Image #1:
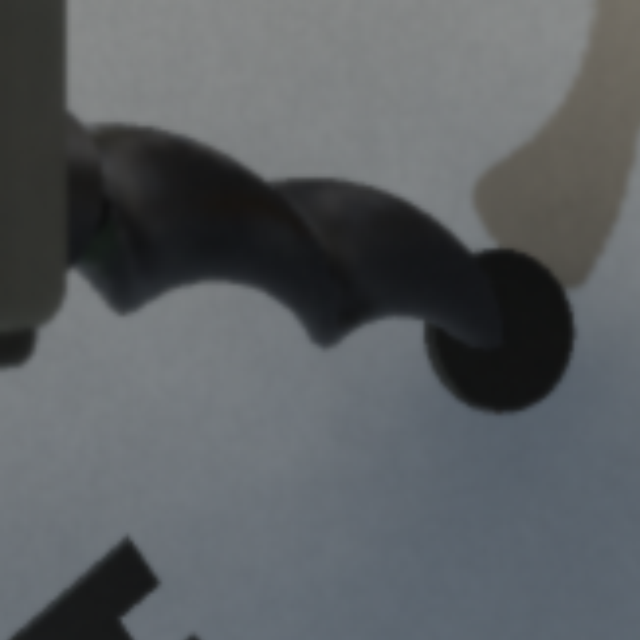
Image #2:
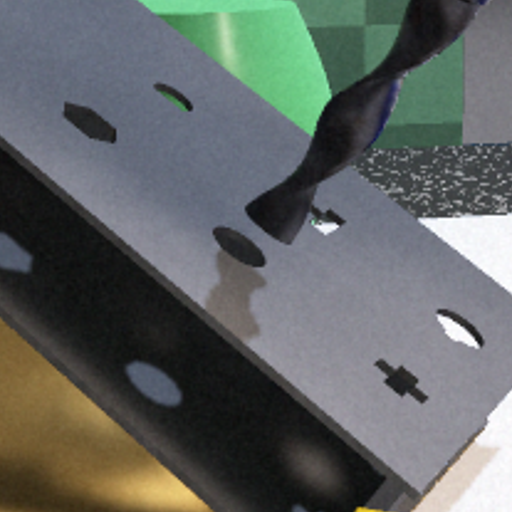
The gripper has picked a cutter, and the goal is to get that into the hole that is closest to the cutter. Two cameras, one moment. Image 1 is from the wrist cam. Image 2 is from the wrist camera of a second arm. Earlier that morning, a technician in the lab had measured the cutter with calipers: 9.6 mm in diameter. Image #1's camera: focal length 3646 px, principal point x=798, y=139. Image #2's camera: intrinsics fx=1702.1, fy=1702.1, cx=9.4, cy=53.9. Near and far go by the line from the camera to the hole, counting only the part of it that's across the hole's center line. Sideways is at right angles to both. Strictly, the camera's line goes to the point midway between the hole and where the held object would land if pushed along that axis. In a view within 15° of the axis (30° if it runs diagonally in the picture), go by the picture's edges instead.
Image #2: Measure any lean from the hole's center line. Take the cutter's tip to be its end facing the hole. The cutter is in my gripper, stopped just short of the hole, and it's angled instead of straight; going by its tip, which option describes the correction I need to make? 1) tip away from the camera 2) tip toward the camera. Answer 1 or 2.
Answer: 2
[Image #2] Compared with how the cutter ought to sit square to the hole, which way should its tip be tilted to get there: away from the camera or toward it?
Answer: Toward it
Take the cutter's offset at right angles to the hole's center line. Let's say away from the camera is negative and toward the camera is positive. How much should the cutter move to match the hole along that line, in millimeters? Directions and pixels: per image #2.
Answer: -2 mm
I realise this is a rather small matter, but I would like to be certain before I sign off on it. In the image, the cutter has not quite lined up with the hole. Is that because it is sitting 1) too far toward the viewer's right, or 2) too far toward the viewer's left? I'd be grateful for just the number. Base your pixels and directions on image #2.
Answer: 1
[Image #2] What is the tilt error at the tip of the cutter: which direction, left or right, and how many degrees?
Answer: Left, 3°
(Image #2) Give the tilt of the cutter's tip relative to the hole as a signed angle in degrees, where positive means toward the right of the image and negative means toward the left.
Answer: -3°
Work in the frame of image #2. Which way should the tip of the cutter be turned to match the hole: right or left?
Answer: Right
